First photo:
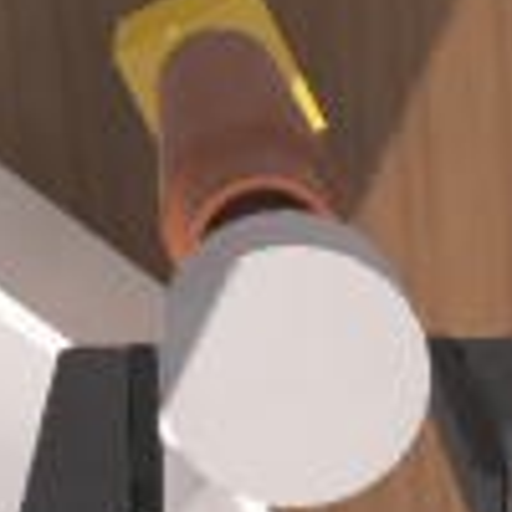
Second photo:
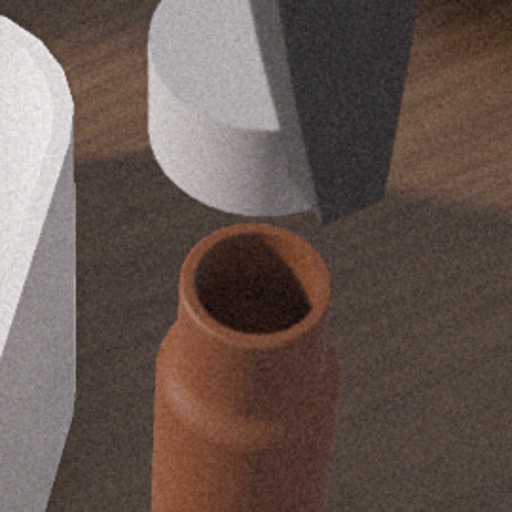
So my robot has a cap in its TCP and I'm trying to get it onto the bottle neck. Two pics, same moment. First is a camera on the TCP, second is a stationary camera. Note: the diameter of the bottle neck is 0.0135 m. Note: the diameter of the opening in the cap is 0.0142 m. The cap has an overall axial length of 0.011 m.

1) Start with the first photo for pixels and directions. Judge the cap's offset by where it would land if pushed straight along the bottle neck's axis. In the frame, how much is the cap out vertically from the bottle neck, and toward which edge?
0.8 mm, toward the bottom edge
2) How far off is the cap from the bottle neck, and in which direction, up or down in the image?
0.8 mm down
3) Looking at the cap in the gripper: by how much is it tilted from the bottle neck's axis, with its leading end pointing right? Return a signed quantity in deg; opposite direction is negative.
1.1
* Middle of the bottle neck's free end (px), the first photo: x=264, y=251
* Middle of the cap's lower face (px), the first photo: x=284, y=332
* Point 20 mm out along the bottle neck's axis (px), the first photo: x=282, y=313
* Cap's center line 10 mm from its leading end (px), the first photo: x=292, y=373
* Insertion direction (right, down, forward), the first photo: [0.02, -0.18, 0.98]
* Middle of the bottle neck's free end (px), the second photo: x=256, y=282
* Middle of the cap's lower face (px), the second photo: x=260, y=129
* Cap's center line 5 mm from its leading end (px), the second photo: x=262, y=90
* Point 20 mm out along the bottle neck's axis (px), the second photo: x=268, y=142
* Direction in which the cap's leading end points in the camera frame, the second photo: [0.07, 0.65, 0.76]
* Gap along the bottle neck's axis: 22.2 mm
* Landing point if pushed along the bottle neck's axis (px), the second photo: x=248, y=286
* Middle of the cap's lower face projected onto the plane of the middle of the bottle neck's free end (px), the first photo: x=264, y=260
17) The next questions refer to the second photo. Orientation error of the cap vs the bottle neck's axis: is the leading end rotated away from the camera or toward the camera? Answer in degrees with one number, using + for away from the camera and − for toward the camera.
-0.6
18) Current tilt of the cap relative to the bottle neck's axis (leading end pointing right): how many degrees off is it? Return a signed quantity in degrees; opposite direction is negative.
1.2
